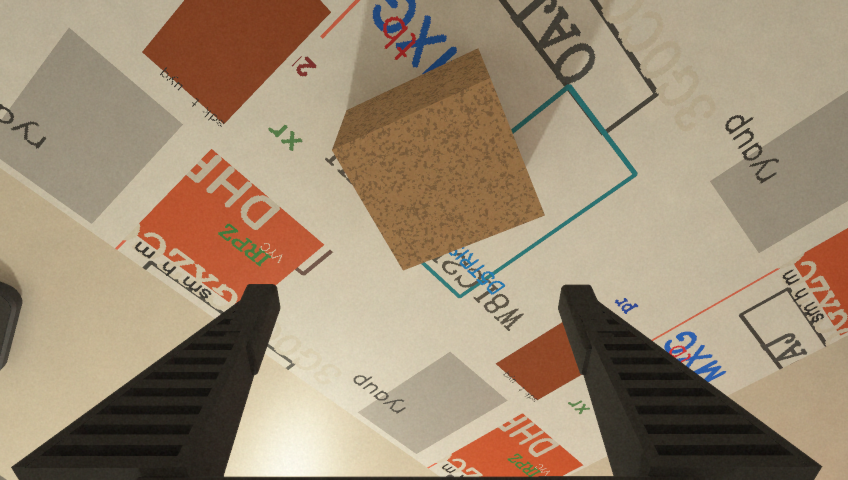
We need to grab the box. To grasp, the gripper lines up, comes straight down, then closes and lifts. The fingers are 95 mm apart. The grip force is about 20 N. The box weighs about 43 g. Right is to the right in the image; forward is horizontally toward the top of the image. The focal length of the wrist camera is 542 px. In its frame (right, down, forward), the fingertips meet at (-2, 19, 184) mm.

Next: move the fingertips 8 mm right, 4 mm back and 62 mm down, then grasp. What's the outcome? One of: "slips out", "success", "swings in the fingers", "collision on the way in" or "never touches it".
slips out

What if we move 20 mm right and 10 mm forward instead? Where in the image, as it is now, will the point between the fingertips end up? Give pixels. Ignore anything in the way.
(479, 273)

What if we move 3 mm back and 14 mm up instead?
(419, 331)

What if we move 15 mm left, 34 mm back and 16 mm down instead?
(382, 341)

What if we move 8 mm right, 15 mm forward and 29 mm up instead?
(448, 318)
